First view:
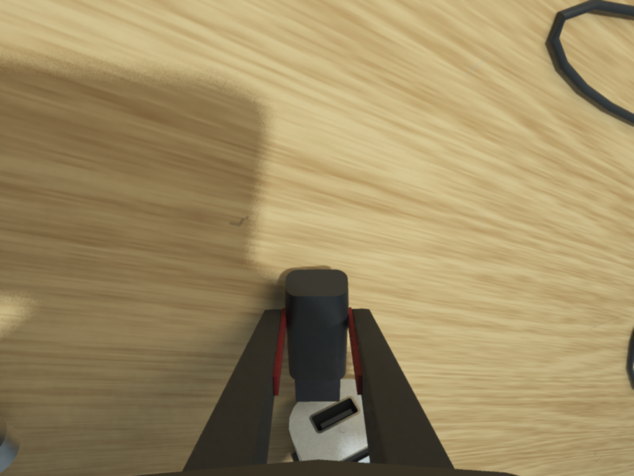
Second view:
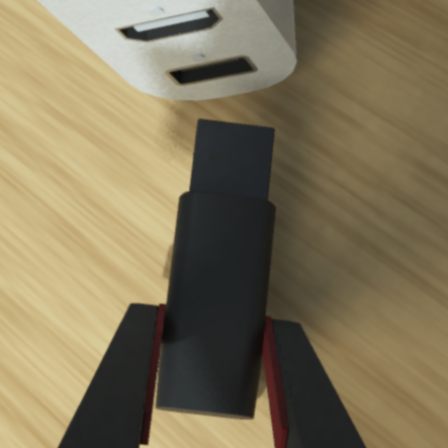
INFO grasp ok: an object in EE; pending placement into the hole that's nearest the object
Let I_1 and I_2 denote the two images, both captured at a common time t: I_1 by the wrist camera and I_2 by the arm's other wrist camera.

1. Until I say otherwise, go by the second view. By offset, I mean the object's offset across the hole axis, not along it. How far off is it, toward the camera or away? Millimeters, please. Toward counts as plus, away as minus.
-1.5 mm

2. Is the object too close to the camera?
No.

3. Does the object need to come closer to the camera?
Yes.

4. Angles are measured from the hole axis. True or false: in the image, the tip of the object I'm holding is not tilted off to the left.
True

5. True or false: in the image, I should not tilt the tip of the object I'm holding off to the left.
False

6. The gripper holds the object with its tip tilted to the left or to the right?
The tip is tilted to the right.

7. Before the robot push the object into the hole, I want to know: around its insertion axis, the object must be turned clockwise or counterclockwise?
Counterclockwise

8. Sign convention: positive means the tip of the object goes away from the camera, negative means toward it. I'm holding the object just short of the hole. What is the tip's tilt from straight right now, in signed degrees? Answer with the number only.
-4

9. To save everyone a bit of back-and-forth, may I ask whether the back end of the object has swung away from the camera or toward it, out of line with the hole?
Away

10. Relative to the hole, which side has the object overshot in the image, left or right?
Right

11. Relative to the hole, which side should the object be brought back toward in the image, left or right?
Left
